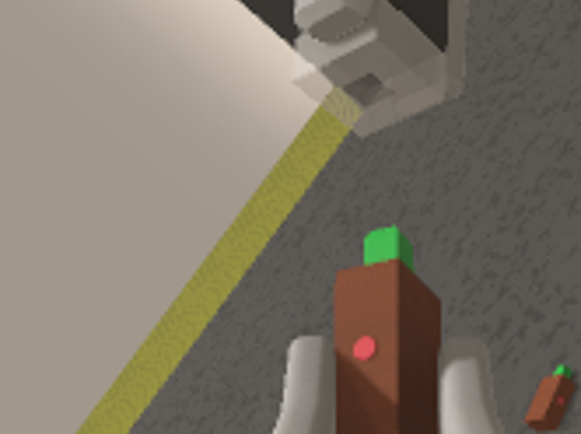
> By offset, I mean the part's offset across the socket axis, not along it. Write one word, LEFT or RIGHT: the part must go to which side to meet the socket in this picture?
LEFT
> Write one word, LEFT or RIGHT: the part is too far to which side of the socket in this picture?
RIGHT
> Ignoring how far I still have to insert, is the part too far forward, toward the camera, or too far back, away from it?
It's too far forward.
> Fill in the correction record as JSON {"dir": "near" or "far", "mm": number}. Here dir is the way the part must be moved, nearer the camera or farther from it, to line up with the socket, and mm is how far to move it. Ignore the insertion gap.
{"dir": "far", "mm": 3.3}
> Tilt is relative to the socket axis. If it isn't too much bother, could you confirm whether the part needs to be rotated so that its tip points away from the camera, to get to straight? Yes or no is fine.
Yes
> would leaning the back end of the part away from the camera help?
no
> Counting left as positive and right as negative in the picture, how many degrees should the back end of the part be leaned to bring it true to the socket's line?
3°
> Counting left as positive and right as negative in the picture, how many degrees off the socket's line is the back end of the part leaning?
-3°
